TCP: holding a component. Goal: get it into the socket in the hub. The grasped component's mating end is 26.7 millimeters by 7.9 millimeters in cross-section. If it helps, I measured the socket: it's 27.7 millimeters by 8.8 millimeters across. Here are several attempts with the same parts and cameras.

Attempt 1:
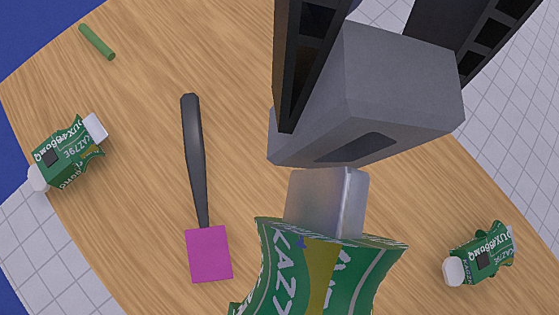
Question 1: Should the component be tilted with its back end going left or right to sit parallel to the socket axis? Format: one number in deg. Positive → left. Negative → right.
-7
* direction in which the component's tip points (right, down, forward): [0.17, -0.96, 0.24]
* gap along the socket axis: 4.4 mm

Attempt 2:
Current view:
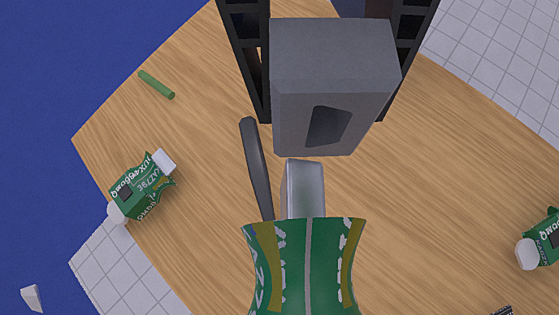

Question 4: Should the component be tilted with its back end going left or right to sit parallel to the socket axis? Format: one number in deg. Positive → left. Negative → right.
0
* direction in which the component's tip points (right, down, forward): [-0.01, -0.91, 0.40]
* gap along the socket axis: 10.2 mm

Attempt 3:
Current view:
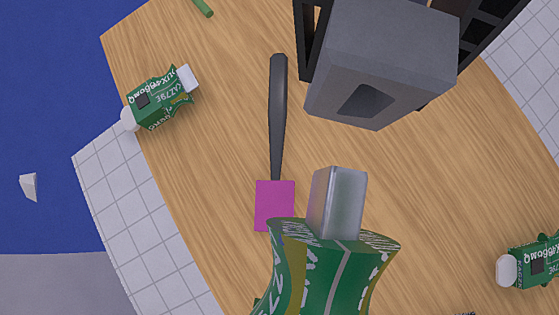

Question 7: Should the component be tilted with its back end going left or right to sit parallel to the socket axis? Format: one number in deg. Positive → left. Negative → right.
5
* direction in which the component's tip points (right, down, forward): [0.17, -0.96, 0.21]
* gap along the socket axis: 16.2 mm

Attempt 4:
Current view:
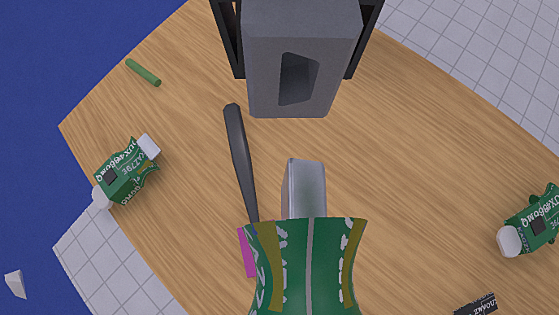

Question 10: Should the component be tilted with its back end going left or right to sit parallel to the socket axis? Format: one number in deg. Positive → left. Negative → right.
0
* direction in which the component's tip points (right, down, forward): [0.00, -0.91, 0.40]
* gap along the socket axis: 22.8 mm

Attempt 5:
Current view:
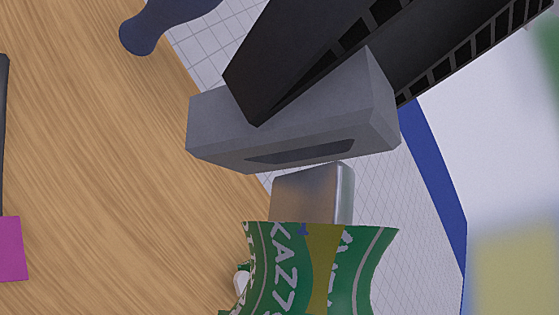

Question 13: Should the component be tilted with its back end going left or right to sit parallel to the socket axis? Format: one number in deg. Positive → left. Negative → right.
-7
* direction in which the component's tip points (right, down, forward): [0.12, -0.92, 0.38]
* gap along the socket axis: 4.8 mm

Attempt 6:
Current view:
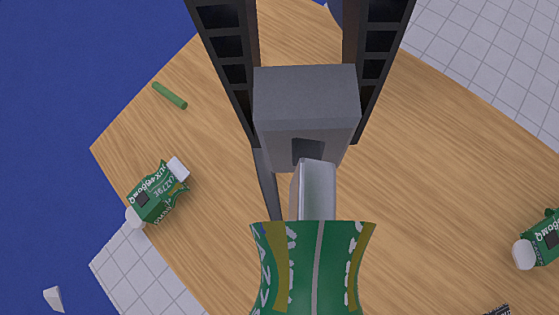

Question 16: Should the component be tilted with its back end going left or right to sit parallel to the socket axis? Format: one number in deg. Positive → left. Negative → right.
-3
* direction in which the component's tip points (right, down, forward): [0.05, -0.92, 0.39]
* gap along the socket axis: 9.8 mm

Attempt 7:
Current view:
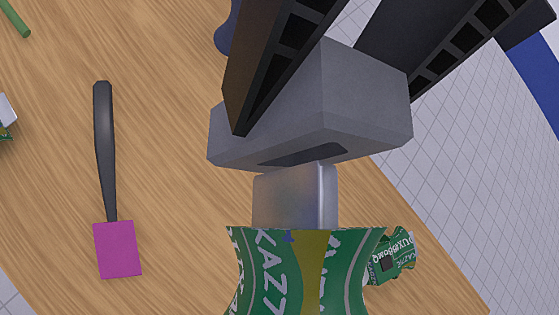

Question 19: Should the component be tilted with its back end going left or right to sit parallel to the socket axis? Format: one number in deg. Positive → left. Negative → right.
1
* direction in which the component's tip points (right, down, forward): [0.02, -0.95, 0.33]
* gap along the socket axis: 3.2 mm

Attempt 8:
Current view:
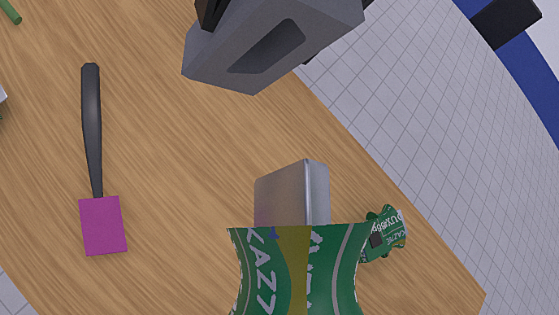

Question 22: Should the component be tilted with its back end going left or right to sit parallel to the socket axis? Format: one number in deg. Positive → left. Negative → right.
0
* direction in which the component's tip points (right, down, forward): [0.00, -0.93, 0.36]
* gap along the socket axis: 27.8 mm
